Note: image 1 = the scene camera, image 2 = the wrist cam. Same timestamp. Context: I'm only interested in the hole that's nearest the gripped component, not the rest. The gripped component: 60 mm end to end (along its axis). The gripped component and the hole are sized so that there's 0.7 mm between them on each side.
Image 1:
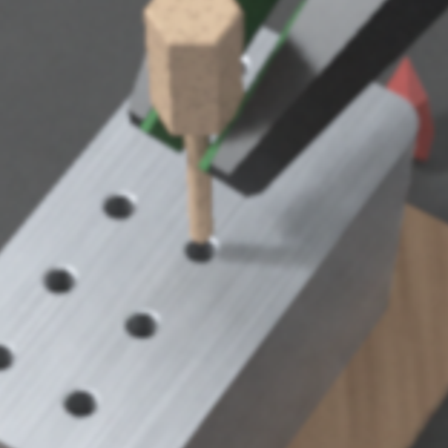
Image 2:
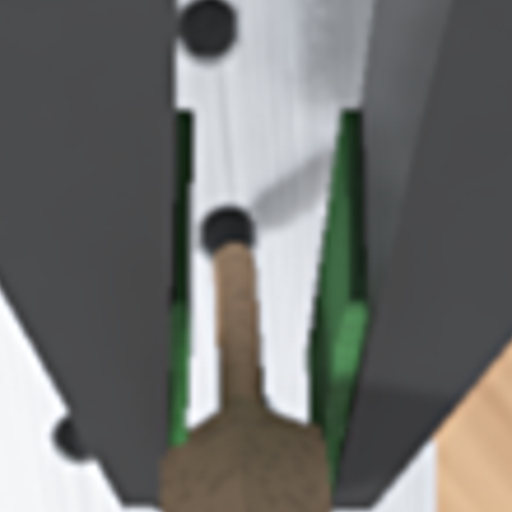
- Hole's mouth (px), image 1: (200, 248)
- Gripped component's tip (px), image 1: (201, 232)
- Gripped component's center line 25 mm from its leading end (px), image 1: (198, 145)
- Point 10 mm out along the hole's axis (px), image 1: (202, 214)
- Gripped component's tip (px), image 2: (234, 265)
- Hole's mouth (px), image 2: (228, 236)
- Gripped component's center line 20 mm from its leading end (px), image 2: (240, 373)
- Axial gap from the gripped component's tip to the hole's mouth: 6 mm
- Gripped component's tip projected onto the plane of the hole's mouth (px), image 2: (231, 240)
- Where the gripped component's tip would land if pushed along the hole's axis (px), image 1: (200, 251)

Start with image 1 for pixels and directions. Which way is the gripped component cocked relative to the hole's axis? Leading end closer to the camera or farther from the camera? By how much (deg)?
1° farther

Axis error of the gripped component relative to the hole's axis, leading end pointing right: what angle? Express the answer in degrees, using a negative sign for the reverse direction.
3

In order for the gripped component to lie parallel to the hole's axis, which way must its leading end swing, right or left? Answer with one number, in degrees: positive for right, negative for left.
-3

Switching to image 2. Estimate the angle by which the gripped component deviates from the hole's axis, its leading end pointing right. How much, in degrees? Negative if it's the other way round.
2

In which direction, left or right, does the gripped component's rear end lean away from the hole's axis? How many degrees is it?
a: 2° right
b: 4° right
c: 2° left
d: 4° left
c
